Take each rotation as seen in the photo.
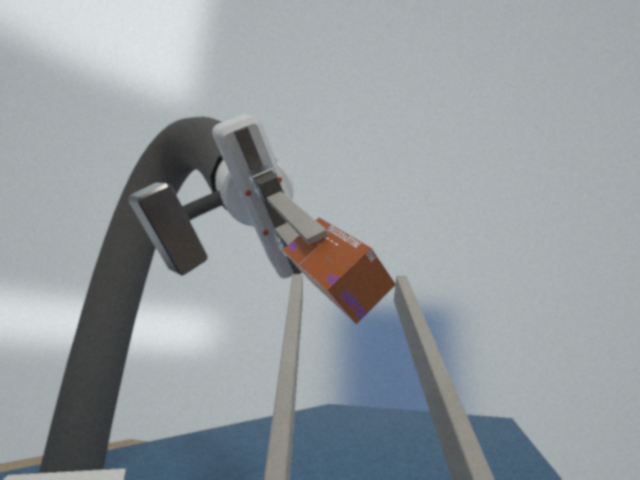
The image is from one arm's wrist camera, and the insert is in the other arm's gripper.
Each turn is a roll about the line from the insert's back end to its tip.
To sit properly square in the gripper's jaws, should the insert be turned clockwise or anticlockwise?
Clockwise
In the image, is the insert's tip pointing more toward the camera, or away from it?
Toward
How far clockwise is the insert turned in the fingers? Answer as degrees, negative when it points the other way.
-16
